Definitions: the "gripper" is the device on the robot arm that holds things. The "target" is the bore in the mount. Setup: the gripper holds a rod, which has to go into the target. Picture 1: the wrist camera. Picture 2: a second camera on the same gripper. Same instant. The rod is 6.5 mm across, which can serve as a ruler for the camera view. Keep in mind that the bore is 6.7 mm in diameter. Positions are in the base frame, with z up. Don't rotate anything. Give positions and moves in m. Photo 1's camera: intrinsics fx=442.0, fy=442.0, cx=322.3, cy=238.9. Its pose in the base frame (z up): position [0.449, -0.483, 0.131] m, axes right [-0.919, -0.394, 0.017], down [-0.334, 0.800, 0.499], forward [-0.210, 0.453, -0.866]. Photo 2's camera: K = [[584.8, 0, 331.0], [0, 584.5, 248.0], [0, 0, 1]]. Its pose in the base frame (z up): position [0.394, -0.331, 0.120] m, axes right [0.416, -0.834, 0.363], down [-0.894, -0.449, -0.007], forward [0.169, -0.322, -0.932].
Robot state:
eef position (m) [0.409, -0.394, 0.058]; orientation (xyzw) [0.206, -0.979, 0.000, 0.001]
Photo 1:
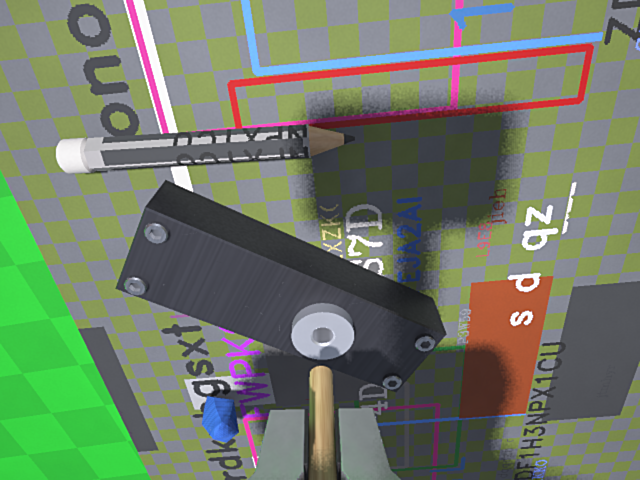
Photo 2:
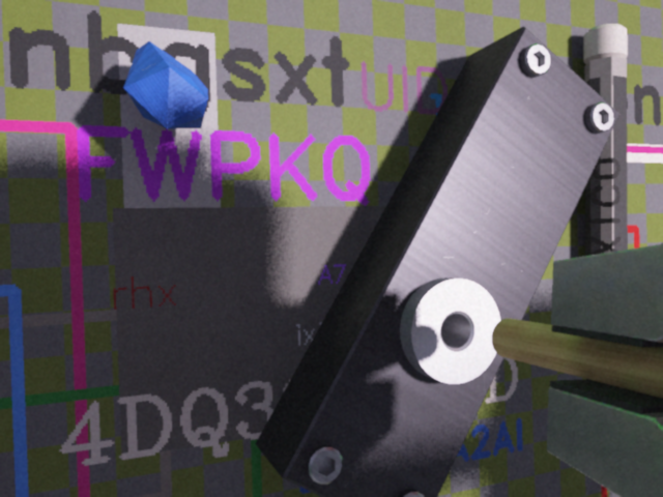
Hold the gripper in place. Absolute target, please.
[0.409, -0.394, 0.058]
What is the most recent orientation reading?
[0.206, -0.979, 0.000, 0.001]
